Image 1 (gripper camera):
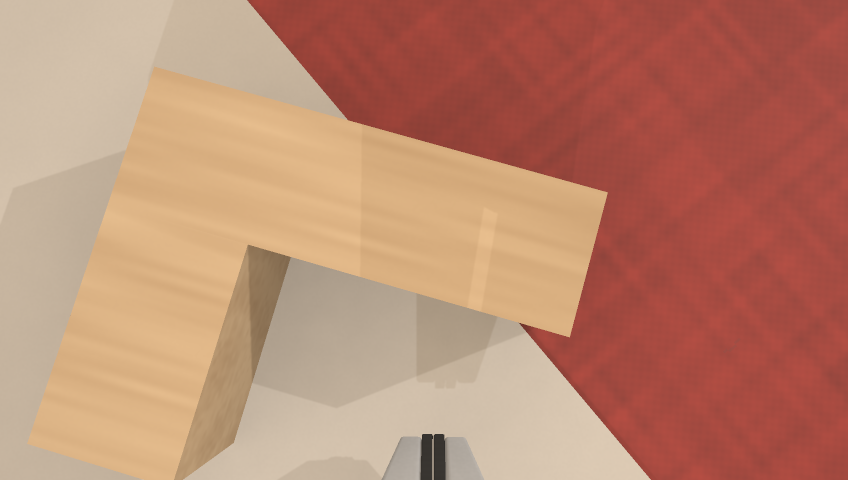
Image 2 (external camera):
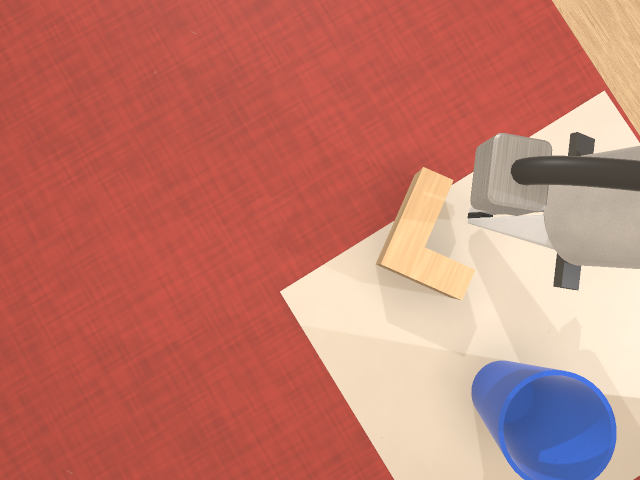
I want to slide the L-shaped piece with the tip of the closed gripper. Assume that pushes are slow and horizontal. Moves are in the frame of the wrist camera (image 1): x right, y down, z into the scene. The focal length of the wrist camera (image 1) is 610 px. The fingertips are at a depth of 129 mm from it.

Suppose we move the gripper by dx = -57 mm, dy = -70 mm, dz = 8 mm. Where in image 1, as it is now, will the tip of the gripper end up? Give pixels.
(175, 137)

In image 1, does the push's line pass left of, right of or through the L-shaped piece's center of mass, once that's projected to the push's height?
Left of it

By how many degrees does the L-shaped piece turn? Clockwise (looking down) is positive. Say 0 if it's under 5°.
33
